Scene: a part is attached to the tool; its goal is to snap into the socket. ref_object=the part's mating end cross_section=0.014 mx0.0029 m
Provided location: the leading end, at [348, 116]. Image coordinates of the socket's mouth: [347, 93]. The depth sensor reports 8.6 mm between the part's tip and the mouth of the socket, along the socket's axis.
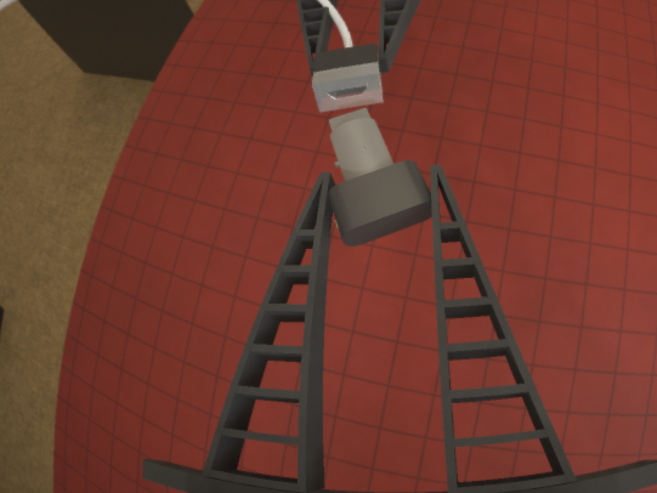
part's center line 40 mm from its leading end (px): [383, 207]
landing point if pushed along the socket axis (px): [348, 101]
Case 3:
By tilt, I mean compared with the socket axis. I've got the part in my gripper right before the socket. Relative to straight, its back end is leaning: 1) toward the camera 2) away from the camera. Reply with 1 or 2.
2
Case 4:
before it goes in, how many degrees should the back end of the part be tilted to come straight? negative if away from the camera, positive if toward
+6°
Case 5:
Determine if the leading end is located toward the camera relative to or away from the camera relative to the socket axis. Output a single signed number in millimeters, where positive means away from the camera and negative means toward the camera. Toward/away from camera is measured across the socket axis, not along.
3.8
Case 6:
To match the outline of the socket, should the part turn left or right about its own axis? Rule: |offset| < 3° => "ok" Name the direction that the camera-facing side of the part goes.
ok
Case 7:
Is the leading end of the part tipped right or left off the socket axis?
left
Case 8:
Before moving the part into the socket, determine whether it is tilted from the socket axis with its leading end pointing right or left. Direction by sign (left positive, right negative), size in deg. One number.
16
